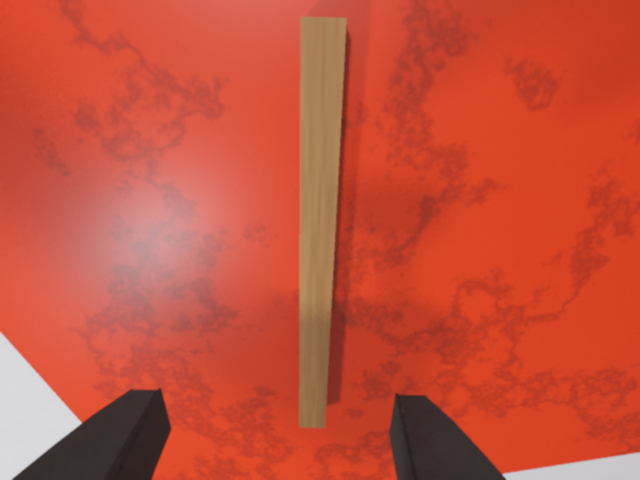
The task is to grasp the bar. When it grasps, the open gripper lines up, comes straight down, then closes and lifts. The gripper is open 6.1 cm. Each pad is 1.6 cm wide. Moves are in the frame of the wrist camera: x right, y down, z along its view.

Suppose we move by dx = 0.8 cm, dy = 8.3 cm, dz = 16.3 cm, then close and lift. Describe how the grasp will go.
It's held firmly, and lifts cleanly.

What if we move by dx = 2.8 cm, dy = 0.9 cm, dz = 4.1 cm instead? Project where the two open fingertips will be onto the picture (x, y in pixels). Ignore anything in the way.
(285, 382) and (445, 385)

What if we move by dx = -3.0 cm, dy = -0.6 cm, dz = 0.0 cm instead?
(55, 387) and (280, 392)
